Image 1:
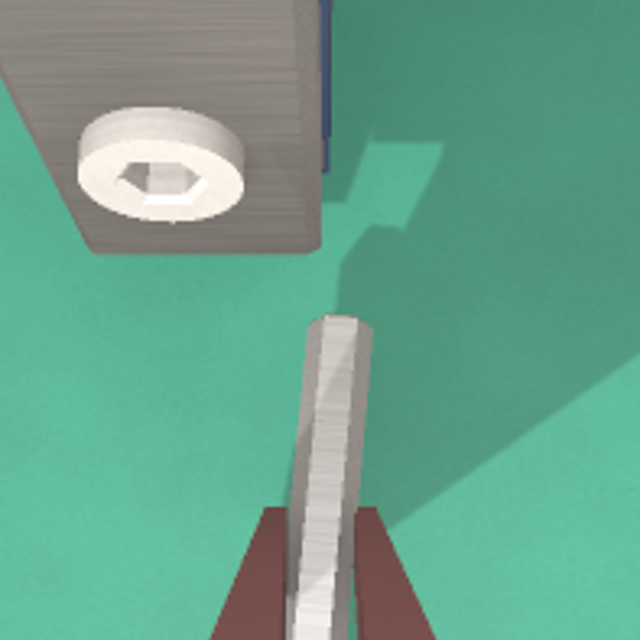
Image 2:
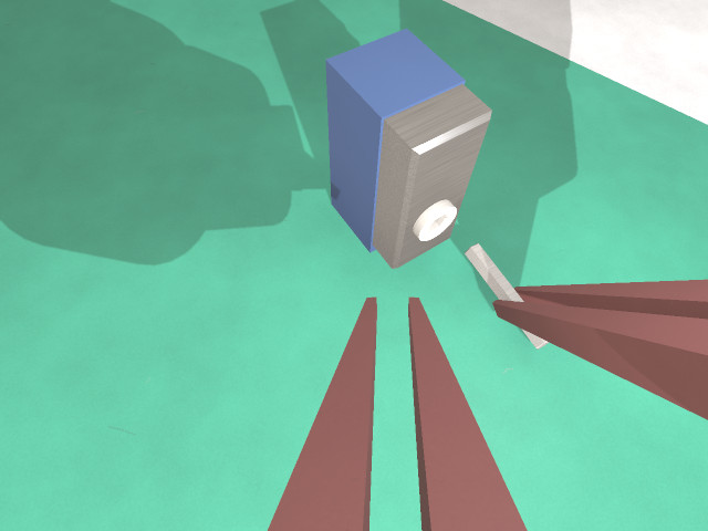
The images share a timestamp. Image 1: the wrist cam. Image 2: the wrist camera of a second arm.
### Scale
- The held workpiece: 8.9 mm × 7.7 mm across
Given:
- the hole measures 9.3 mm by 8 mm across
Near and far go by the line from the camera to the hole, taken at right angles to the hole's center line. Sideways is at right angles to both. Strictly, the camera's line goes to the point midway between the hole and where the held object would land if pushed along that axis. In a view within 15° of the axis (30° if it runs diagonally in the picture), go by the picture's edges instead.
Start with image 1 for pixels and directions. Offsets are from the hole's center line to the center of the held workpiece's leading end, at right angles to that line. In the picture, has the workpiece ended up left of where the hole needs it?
No
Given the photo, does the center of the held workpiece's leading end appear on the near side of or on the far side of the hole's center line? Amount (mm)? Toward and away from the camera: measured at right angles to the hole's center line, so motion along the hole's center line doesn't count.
Far side, 26 mm
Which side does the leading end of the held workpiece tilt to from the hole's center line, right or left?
Right
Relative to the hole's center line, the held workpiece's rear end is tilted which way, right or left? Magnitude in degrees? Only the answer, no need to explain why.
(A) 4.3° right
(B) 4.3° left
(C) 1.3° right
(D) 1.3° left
B
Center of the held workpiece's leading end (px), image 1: [340, 323]
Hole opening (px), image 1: [161, 183]
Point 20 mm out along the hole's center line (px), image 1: [151, 348]
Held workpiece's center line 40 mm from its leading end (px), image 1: [313, 618]
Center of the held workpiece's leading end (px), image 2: [471, 249]
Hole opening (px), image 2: [438, 224]
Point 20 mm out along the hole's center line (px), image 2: [470, 260]
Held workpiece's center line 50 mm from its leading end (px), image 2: [541, 340]
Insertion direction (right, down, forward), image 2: [-0.56, -0.73, 0.40]
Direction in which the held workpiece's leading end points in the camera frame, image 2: [-0.49, -0.77, 0.40]
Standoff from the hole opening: 6 mm
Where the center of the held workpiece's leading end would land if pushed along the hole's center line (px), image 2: [463, 239]
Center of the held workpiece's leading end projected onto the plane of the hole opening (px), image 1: [341, 280]
